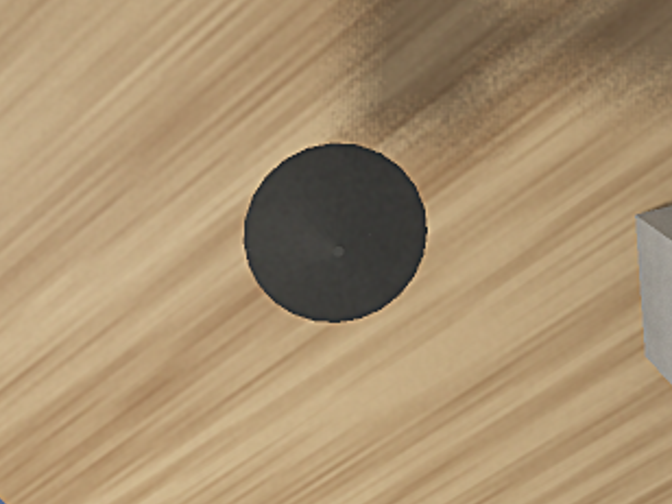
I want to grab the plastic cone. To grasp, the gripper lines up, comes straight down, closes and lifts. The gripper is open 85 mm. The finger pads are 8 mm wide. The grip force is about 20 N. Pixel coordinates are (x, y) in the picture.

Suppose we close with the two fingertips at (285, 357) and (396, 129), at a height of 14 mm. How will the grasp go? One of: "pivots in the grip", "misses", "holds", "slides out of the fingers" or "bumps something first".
slides out of the fingers
